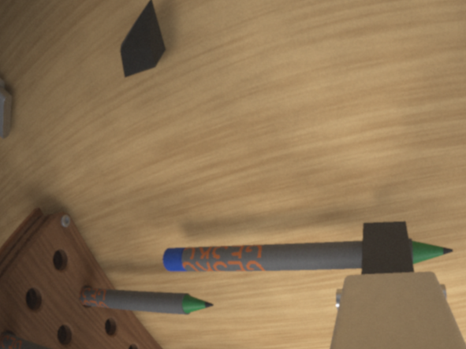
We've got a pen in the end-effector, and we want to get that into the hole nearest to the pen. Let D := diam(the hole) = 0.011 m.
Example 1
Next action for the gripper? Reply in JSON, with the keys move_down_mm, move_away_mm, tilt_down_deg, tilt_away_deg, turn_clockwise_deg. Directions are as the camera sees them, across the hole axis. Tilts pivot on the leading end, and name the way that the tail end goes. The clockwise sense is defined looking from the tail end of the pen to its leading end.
{"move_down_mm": 0.1, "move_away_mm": -7.5, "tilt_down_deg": 0, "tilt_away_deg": 3, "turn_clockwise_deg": 0}
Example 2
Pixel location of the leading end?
[168, 259]
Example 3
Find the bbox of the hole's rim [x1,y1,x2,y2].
[53, 249, 68, 270]
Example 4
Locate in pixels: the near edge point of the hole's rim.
[53, 259]
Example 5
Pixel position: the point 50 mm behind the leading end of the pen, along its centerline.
[270, 257]
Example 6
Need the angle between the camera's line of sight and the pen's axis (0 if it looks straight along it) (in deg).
50 deg
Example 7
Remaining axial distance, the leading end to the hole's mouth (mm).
75.0 mm
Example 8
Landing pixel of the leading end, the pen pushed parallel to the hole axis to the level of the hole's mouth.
[71, 259]
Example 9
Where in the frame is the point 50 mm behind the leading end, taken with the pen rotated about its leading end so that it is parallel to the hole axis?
[272, 257]
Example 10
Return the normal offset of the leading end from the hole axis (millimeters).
7.5 mm
